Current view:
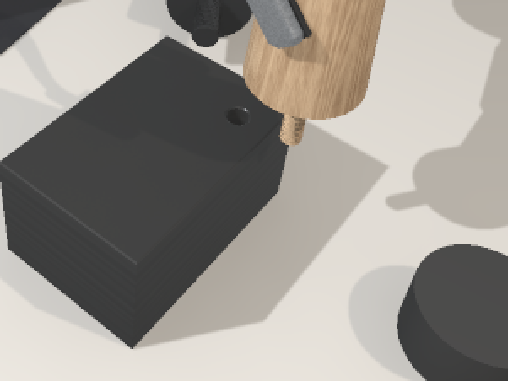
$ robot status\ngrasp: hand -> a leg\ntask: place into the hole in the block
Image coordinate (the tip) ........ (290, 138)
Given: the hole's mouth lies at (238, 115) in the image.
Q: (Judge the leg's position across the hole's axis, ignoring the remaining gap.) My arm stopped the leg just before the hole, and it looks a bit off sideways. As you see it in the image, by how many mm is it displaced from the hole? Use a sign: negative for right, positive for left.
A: -15.1 mm
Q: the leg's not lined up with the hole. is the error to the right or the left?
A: to the right
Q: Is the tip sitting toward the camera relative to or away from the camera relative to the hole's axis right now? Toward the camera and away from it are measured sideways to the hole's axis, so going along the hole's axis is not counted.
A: toward
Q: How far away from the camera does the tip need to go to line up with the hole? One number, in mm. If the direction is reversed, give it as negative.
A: 6.9
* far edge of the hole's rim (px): (240, 107)
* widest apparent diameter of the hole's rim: 24 px
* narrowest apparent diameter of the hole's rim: 17 px
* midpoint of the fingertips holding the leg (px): (327, 8)
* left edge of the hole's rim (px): (226, 113)
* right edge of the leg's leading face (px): (301, 140)
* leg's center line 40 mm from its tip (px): (316, 22)
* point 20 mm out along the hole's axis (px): (246, 62)
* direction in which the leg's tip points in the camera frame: [-0.02, 0.77, 0.64]
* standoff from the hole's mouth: 2.2 mm
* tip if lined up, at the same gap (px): (239, 110)
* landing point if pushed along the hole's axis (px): (289, 143)
